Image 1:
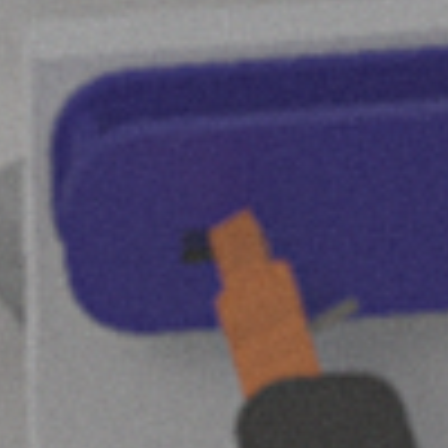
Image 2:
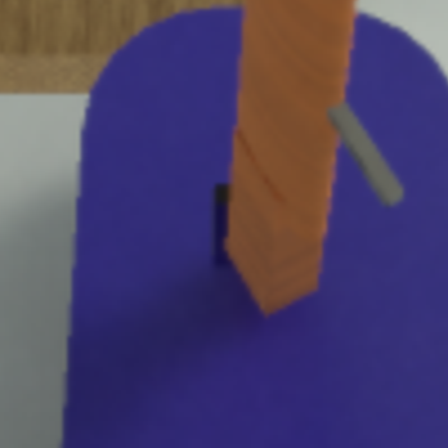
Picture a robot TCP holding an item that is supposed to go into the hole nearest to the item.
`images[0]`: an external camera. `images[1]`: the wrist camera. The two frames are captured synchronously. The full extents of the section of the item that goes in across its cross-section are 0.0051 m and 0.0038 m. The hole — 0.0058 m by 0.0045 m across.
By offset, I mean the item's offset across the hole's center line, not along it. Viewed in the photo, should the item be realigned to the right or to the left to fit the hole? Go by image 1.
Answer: Left
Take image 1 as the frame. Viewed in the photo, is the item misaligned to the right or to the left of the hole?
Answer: Right
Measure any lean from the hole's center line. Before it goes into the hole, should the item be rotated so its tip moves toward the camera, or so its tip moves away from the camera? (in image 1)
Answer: It should be rotated so its tip moves toward the camera.
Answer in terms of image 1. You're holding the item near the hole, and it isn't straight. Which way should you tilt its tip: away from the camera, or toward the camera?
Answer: toward
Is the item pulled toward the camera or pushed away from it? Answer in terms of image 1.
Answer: pulled
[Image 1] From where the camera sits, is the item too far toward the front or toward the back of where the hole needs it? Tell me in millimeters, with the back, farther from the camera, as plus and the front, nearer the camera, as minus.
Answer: -1 mm
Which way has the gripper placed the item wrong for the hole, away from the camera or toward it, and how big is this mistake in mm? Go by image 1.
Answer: Toward the camera, 1 mm.
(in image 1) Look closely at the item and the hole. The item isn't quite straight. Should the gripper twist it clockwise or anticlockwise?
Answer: clockwise
